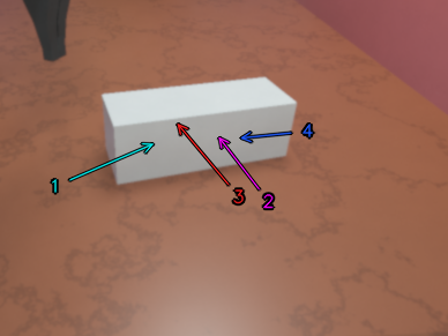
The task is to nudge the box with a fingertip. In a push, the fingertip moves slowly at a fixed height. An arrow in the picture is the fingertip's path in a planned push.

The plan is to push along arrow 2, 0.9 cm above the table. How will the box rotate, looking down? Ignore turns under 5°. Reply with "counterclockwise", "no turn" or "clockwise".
counterclockwise

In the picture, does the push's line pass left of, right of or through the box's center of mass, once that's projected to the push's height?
Right of it

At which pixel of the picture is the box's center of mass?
[197, 126]
